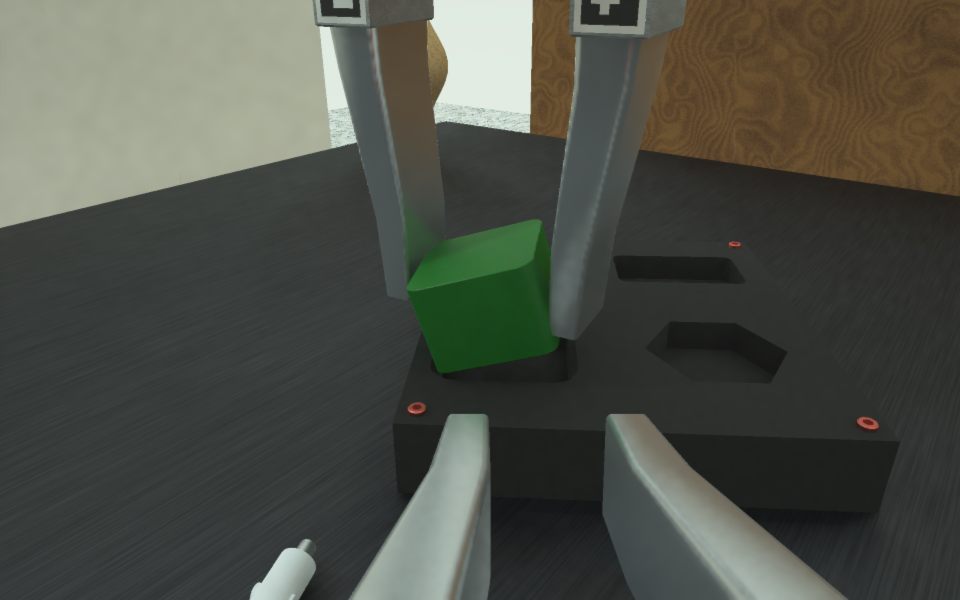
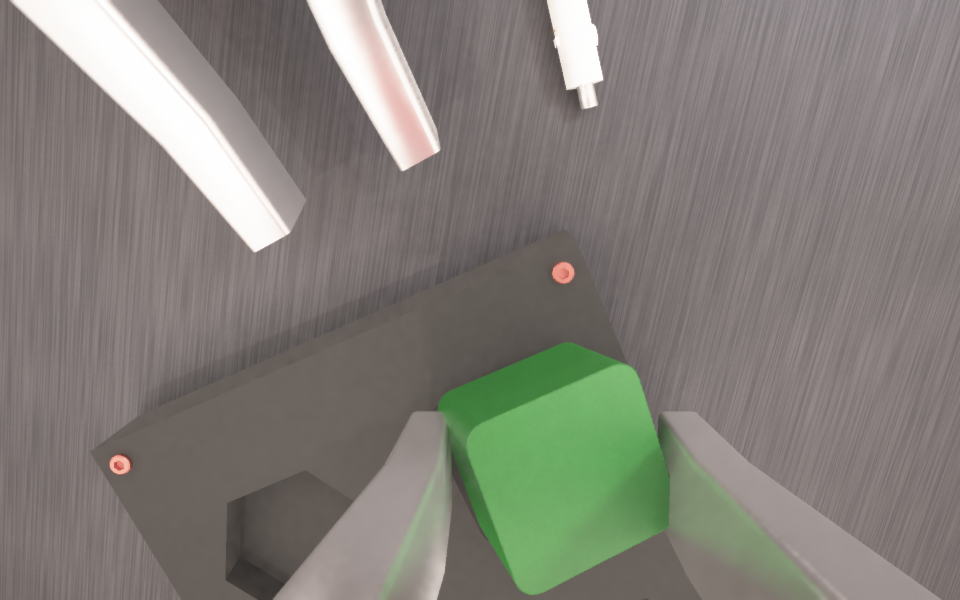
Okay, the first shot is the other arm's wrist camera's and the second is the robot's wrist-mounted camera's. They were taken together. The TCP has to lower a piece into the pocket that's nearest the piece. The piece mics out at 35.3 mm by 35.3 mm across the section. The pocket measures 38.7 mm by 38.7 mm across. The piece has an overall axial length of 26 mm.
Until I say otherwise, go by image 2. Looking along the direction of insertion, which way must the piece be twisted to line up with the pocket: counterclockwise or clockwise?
counterclockwise
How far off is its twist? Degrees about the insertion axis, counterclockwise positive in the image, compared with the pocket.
-5
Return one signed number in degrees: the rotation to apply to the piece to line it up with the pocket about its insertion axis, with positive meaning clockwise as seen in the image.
-5
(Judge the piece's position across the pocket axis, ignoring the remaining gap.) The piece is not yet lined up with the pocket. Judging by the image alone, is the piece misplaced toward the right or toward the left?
Toward the left
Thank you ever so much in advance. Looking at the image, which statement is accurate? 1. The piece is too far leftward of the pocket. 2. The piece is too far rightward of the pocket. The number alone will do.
1
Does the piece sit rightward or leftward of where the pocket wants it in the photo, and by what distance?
Leftward, 1.2 mm
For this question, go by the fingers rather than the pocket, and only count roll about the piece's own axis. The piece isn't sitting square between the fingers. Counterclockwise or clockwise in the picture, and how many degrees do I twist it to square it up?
Clockwise, 20°
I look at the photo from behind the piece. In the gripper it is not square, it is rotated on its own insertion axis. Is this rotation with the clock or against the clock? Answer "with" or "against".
against
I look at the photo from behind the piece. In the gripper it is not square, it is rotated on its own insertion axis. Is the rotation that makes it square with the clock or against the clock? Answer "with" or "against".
with
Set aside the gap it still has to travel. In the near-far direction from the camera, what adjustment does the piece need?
Move it farther from the camera.
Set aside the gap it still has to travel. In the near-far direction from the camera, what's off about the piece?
It's too near the camera.
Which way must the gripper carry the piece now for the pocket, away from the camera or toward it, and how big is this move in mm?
Away from the camera, 7.0 mm.
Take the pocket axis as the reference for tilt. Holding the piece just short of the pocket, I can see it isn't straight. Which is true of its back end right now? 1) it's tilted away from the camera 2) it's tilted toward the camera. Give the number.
2
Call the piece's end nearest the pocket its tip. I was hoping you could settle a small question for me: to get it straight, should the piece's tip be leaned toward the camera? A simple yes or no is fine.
Yes
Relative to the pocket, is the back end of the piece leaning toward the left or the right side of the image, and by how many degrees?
Toward the right side, 16 degrees
